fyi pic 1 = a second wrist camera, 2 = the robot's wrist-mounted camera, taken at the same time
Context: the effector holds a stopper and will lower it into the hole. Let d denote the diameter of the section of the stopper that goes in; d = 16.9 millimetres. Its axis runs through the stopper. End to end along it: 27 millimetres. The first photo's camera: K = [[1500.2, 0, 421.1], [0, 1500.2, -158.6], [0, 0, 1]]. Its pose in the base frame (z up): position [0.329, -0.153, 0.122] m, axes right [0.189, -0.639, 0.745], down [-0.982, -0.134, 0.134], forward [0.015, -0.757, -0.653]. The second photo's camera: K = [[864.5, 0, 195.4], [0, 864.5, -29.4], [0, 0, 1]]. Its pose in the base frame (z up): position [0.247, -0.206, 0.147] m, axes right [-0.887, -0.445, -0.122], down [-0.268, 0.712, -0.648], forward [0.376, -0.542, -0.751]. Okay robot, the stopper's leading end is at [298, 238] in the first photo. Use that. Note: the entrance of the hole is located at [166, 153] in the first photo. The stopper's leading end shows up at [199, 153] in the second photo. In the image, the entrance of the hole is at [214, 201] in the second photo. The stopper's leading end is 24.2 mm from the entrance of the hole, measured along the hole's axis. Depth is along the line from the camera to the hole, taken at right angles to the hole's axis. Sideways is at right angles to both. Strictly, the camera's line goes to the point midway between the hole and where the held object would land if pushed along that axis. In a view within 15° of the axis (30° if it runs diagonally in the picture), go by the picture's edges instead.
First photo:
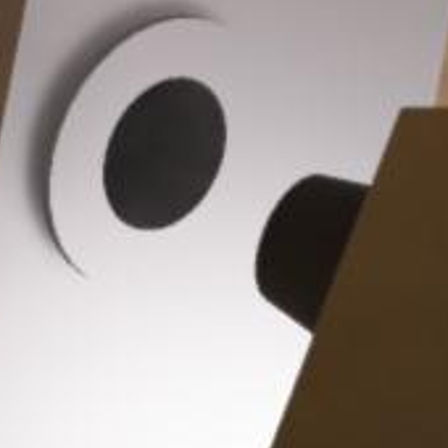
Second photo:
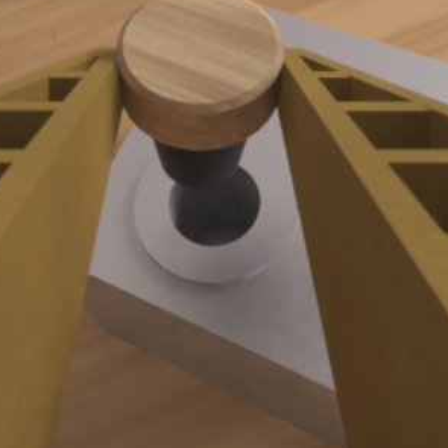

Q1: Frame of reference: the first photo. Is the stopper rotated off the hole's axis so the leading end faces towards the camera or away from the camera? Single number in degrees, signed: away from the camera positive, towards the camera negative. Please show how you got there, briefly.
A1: Leading end at [298, 238]
10 mm back along its center line: [381, 276]
If it were straight, that would be at [372, 271]
The difference has a component of 10.4 px away from the camera
At about 6.56 px/mm, that's 10.4 / 6.56 = 1.6 mm
Its rear end leans asin(1.6 / 10) = 9° that way, so its leading end points towards the camera
Answer: -9
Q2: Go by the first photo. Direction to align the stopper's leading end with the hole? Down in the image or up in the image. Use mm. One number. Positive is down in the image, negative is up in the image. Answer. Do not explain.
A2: -2.5
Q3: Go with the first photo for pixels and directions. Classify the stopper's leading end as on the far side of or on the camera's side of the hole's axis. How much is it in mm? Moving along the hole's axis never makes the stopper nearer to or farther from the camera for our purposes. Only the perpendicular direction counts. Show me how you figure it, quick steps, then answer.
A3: The first photo: leading end at [298, 238], hole at [166, 153]
The second photo: leading end at [199, 153], hole at [214, 201]
Let g be the gap along the axis, d the offset away from the first photo's camera, and s the offset downward in the first photo
s ≈ 2.5 mm
In the first photo it looks 15.0 mm out along the axis: 0.69 g + 0.73 d - 0.01 s = 15.0
In the second photo it looks -0.5 mm across the axis (right is positive): 0.84 d + 0.54 s = -0.5
Solving: g = 24.1 mm, d = -2.2 mm
Answer: 2.2 mm to the camera's side
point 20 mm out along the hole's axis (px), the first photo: [292, 207]
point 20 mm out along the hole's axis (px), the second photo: [201, 148]
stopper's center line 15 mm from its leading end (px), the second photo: [199, 95]
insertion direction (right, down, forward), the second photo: [0.12, 0.65, 0.75]
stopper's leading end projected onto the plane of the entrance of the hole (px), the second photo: [215, 218]
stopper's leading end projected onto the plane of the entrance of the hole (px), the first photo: [143, 170]
